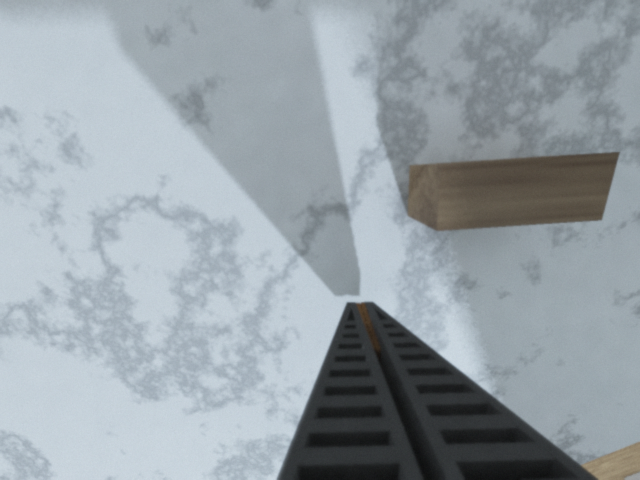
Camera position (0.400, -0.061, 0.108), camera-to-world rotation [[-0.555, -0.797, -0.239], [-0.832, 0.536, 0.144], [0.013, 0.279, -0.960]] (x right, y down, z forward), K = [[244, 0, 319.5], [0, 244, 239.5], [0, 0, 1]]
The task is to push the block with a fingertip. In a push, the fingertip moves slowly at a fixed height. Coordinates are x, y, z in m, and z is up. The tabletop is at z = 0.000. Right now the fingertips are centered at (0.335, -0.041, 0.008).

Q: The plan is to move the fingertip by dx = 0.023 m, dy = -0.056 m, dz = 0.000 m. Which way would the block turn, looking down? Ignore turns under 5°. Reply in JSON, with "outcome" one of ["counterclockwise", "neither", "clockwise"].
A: {"outcome": "clockwise"}
